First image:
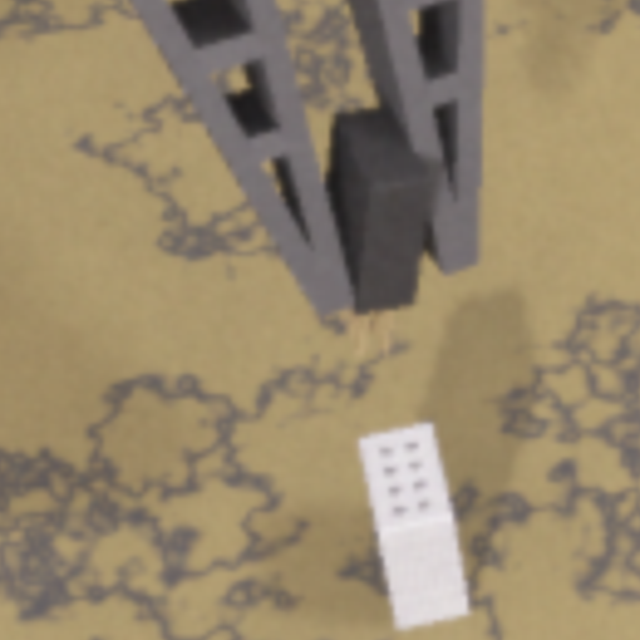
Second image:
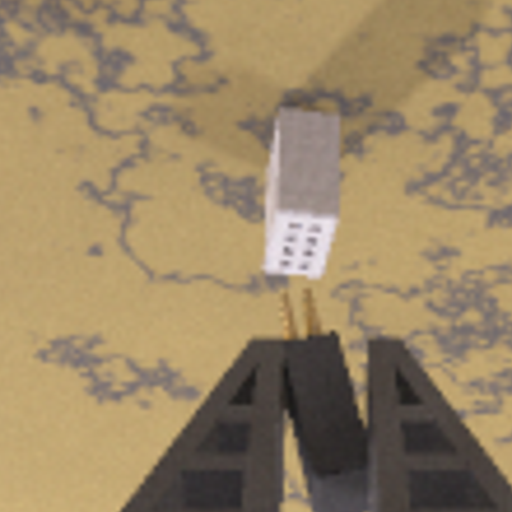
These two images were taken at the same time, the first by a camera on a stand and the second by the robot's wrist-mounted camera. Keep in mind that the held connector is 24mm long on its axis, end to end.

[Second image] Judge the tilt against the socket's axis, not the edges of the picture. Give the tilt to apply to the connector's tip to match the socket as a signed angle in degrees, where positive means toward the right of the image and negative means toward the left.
+13°
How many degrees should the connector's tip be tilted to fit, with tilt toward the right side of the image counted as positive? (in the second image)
13°
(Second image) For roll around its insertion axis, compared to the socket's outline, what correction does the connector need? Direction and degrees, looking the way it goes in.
Clockwise 10°
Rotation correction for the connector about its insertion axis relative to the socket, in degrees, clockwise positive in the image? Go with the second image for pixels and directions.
+10
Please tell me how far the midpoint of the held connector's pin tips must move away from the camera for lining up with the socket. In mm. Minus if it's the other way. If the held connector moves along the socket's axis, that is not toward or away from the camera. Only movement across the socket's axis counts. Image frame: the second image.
+7.8
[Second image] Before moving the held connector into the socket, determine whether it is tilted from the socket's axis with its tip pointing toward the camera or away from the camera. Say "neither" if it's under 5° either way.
neither
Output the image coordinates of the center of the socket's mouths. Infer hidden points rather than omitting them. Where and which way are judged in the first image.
(404, 475)
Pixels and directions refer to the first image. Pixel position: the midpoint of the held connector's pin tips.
(359, 324)
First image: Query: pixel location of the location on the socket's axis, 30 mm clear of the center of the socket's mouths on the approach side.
(367, 277)
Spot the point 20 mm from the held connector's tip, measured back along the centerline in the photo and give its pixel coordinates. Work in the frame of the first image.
(378, 173)
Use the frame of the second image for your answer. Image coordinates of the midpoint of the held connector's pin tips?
(296, 311)
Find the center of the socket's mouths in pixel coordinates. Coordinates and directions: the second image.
(300, 246)
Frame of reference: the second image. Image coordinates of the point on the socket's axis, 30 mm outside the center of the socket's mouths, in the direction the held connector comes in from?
(296, 463)
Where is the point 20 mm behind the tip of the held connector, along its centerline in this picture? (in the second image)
(336, 466)
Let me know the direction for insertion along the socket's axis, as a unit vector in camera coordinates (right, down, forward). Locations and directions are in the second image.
[0.01, -0.85, 0.53]
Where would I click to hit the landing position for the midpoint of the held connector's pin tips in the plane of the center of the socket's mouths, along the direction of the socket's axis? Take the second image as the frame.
(298, 206)
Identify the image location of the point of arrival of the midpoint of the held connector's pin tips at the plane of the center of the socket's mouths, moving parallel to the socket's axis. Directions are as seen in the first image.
(378, 420)
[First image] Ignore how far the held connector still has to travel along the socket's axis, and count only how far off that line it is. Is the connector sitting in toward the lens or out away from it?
out
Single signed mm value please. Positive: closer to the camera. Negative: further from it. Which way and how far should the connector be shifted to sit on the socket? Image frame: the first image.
7.6
